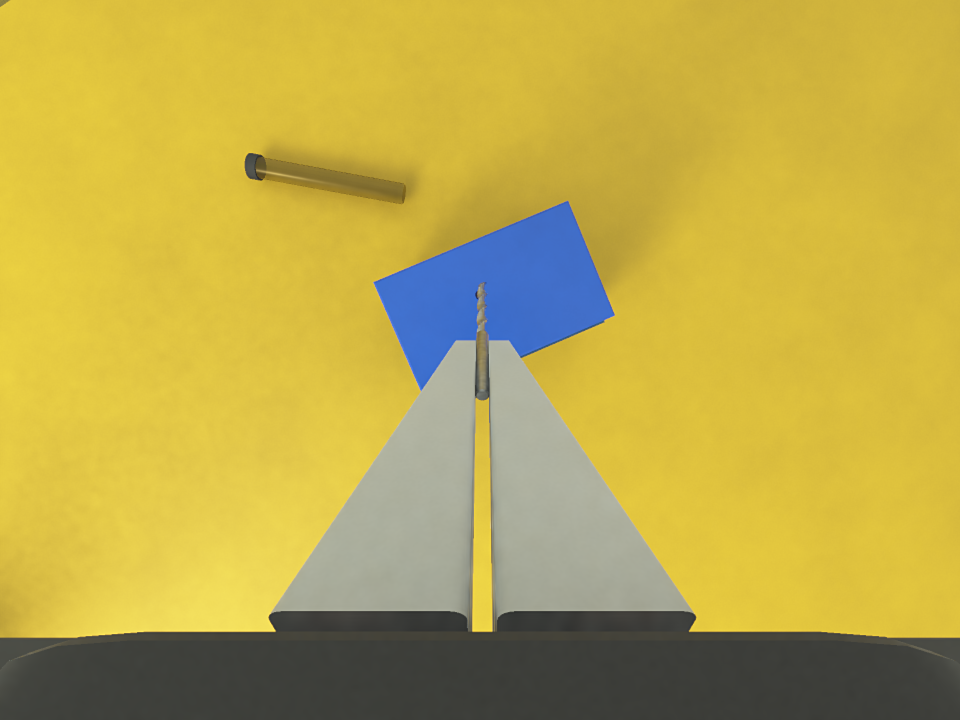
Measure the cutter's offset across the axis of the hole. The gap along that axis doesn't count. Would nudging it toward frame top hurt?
Yes
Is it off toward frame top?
Yes
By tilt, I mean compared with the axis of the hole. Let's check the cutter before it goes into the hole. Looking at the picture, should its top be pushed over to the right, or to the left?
Right
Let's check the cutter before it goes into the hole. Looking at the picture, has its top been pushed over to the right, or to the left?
Left
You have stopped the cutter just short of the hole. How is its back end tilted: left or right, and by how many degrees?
Left, 2°
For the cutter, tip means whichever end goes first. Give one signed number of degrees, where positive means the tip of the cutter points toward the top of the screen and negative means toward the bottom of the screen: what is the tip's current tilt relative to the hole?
33
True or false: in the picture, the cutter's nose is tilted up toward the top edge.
True
